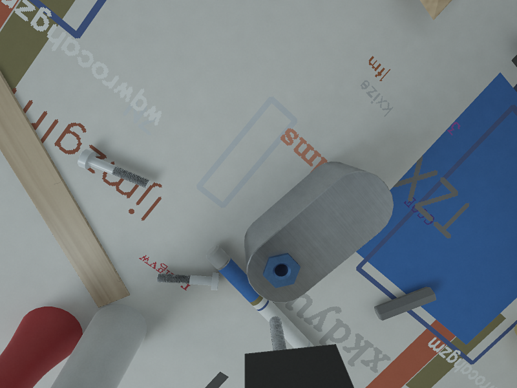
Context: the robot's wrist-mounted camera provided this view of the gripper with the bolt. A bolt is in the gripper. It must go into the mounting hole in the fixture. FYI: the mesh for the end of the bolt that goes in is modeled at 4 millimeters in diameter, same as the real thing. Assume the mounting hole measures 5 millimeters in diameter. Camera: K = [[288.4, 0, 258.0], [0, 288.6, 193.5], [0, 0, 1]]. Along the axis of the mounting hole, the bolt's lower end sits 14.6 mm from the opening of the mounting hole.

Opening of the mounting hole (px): (281, 271)
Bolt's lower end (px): (275, 321)
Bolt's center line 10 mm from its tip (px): (278, 344)
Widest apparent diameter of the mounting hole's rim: 14 px
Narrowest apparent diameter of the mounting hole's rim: 12 px
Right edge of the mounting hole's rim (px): (288, 269)
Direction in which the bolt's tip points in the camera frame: [-0.05, -0.23, 0.97]
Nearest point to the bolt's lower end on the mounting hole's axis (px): (289, 293)
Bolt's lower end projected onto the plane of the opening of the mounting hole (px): (269, 295)

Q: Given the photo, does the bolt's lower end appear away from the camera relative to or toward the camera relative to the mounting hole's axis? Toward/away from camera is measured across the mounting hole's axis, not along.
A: Away

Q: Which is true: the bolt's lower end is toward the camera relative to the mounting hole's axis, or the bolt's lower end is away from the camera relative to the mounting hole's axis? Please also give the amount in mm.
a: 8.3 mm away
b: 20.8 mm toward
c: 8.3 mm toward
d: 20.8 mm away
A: a

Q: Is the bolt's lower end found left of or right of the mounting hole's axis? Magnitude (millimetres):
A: 6.5 mm left

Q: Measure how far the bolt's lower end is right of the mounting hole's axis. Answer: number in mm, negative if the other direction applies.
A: -6.5
